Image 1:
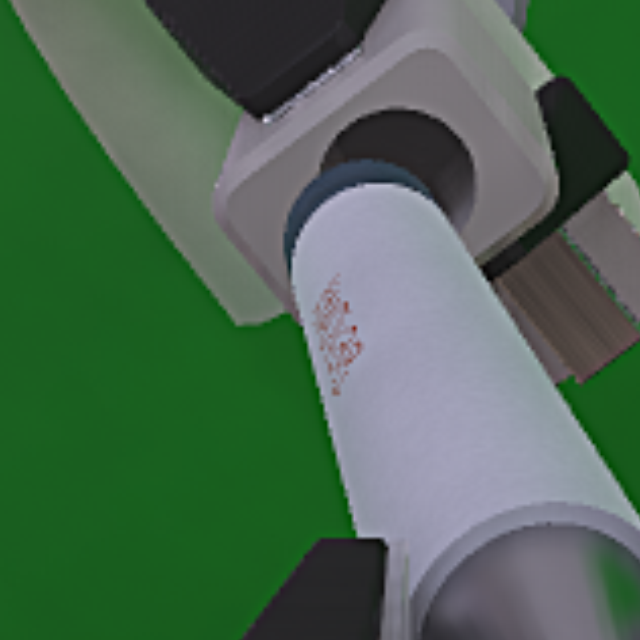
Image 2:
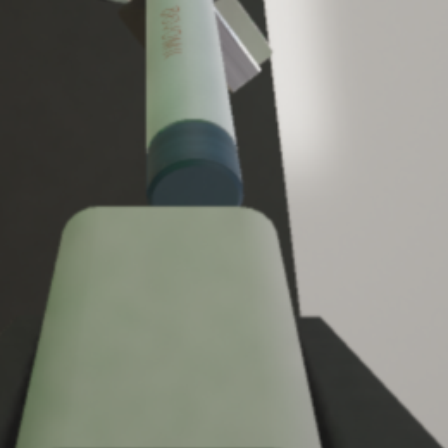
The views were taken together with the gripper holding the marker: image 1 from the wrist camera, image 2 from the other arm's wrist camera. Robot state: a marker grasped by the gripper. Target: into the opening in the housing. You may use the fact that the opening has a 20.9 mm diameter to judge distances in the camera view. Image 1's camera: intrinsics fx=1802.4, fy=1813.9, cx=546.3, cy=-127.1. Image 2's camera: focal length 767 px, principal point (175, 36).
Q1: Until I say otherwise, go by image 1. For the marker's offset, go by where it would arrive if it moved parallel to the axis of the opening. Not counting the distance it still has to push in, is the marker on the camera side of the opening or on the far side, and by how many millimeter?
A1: On the camera side, 2.4 mm.

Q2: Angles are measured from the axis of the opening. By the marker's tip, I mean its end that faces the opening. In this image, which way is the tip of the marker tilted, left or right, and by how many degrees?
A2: Left, 8 degrees

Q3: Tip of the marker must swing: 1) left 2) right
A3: 2

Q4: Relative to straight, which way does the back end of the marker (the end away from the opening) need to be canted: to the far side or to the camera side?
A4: Far side

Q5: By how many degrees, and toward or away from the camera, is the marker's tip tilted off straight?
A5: 4 degrees, away from the camera.

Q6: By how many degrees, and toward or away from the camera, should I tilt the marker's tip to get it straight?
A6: 4 degrees, toward the camera.

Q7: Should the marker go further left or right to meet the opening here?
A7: right
